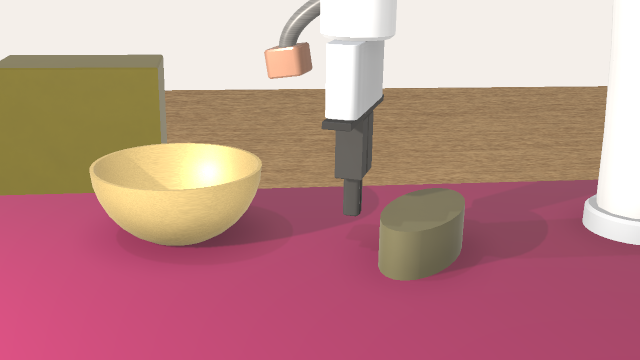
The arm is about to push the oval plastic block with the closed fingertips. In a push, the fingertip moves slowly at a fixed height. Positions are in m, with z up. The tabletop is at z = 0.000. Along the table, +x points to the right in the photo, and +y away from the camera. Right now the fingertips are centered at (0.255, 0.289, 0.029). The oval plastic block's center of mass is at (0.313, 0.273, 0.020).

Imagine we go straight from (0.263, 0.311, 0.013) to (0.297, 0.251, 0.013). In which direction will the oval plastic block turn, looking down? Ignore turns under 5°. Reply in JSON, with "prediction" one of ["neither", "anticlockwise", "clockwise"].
{"prediction": "anticlockwise"}
